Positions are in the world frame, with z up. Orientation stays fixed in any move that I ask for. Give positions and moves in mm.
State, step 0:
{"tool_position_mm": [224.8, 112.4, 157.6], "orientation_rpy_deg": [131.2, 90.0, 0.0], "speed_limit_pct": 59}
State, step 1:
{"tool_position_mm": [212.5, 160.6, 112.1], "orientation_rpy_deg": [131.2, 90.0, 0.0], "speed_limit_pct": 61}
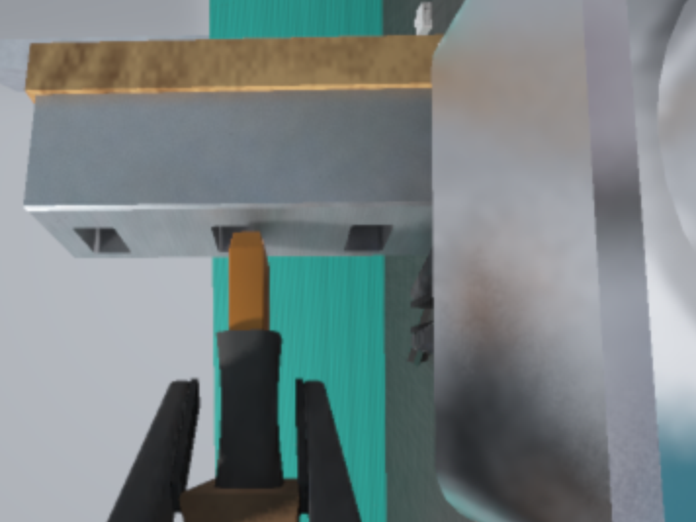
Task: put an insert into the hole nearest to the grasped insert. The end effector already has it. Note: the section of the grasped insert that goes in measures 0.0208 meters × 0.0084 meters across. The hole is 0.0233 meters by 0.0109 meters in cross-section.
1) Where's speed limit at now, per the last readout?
61%
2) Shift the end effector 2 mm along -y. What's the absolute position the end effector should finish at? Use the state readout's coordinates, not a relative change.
[212.5, 158.6, 112.1]
